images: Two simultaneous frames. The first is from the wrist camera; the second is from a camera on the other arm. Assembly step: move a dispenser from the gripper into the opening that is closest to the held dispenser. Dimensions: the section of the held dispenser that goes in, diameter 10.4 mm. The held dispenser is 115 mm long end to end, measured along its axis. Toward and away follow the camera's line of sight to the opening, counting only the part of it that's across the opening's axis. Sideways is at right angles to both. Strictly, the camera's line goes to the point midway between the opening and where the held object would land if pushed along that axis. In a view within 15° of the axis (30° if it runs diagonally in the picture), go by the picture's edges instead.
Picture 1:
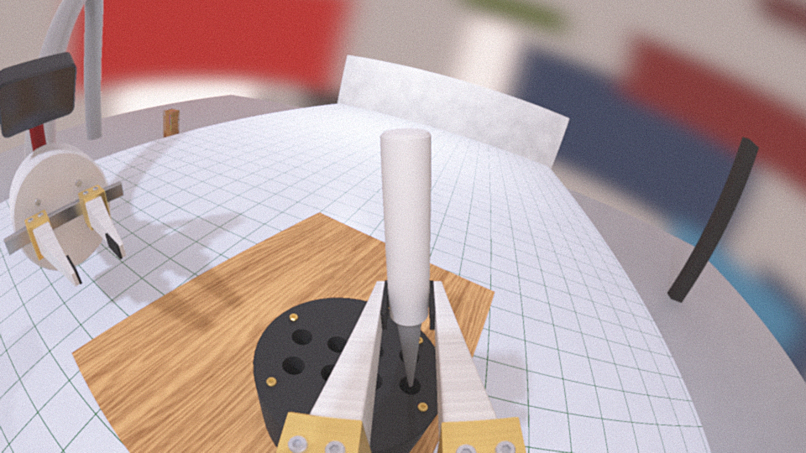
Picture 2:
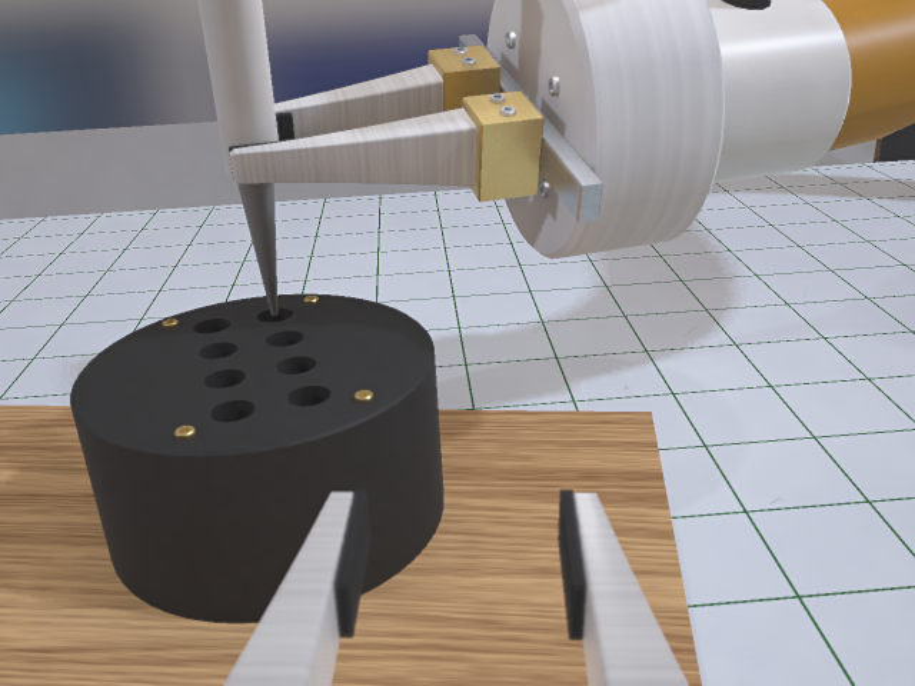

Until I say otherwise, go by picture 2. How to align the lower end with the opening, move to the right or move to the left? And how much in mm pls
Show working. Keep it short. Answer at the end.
Lower end at (274, 313), opening at (274, 315)
Gap along the axis ≈ 0.4 mm
Pushed straight in, it lands at (274, 315)
Its miss has a component of 0.2 px to the left
Scale that way ≈ 3.36 px/mm
Offset = 0.2 / 3.36 = 0.1 mm
=> Right, 0.1 mm
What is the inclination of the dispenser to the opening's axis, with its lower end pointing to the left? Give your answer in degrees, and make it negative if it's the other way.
0
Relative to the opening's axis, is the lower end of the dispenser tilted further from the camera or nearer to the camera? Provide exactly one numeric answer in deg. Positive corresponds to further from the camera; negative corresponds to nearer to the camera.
15
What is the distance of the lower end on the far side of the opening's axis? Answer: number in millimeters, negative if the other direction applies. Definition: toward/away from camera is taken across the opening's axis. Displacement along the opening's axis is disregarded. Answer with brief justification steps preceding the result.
Picture 2: lower end at (274, 313), opening at (274, 315)
Picture 1: lower end at (410, 384), opening at (410, 385)
Let g be the gap along the axis, d the offset away from picture 2's camera, and s the offset to the right in picture 2
s ≈ -0.1 mm
In picture 2 it looks 0.4 mm out along the axis: 0.93 g + 0.37 d = 0.4
In picture 1 it looks 0.1 mm across the axis (right is positive): 0.96 d + 0.28 s = 0.1
Solving: g = 0.4 mm, d = 0.1 mm
=> 0.1
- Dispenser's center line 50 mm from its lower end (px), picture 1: (409, 309)
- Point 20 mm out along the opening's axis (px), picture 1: (421, 361)
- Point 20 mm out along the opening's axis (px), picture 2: (265, 252)
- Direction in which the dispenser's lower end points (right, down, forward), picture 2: [-0.02, 0.77, 0.63]
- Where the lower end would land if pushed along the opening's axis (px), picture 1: (410, 385)
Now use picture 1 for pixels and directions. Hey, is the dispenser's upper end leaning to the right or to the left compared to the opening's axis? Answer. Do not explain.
Left
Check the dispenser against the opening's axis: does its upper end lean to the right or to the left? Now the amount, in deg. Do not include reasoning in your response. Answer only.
Left, 14°
